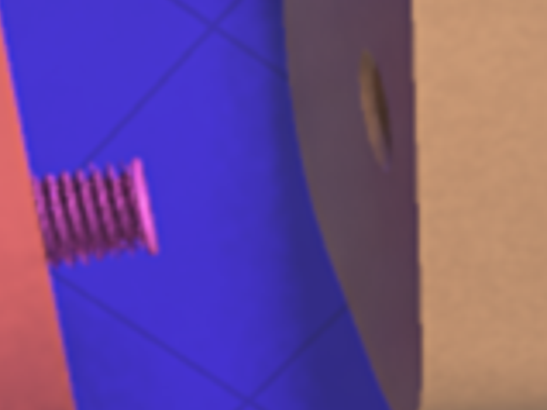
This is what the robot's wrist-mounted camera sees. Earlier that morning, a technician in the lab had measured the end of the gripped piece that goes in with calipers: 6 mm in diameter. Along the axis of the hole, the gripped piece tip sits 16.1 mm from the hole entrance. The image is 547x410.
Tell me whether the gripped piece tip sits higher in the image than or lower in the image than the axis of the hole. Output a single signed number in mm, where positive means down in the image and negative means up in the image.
4.6

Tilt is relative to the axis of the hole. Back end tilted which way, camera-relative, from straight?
Away from the camera.

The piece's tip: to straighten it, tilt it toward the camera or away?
Away, by 6°.

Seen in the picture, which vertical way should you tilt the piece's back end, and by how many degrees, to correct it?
Up, 4°

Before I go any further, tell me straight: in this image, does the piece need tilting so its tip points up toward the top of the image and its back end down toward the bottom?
No

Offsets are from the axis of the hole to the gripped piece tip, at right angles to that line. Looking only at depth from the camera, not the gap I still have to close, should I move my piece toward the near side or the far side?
Toward the far side.

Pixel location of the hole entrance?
(375, 109)

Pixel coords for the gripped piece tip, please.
(148, 205)

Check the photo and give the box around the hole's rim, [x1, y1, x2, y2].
[362, 60, 388, 158]

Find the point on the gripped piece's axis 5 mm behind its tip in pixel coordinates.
(69, 218)

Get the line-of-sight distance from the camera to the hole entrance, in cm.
12.8 cm

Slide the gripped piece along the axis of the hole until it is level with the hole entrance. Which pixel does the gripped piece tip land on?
(412, 182)
